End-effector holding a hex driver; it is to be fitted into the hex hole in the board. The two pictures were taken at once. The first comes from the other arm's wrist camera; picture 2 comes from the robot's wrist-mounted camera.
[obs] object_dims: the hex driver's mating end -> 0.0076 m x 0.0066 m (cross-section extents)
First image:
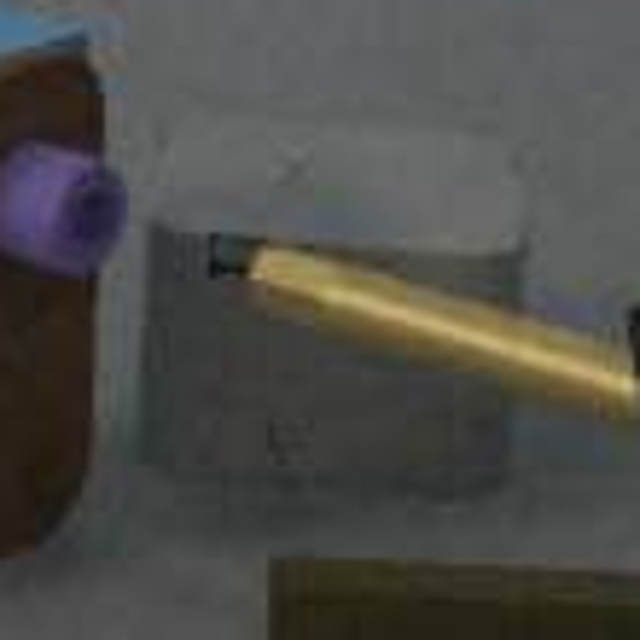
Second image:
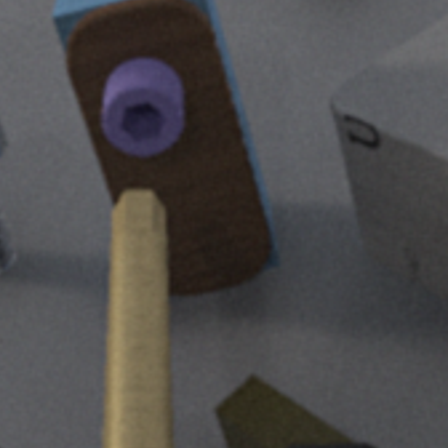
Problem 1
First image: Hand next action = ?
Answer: Turn the hex driver 15 deg anticlockwise, as seen from its rear end. Then guide it straight in.
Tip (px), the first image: (263, 275)
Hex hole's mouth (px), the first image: (91, 220)
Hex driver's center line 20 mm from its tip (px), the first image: (417, 323)
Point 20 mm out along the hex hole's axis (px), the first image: (228, 264)
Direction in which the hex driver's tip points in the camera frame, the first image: [-0.78, -0.18, 0.60]
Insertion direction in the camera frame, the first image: [-0.76, -0.18, 0.62]
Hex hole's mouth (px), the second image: (142, 122)
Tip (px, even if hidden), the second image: (138, 208)
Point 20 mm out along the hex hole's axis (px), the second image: (139, 189)
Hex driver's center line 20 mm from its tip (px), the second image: (138, 299)
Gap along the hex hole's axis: 25 mm
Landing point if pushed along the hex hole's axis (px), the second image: (142, 121)
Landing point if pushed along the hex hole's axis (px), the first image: (91, 219)
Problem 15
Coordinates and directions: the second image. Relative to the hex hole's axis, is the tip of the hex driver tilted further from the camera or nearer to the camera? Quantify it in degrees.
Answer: 0 deg
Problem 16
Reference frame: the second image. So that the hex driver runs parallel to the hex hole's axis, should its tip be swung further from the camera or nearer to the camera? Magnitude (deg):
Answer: 0 deg
